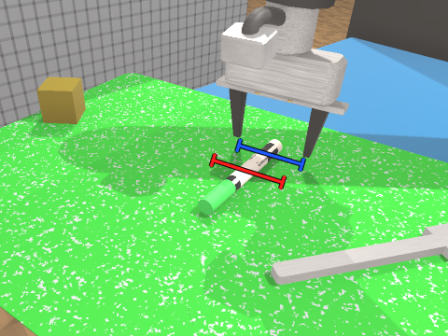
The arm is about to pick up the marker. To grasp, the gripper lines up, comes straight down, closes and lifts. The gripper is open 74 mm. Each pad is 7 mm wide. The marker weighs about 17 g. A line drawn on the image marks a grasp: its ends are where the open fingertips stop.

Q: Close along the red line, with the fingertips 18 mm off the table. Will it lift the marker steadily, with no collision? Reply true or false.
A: false
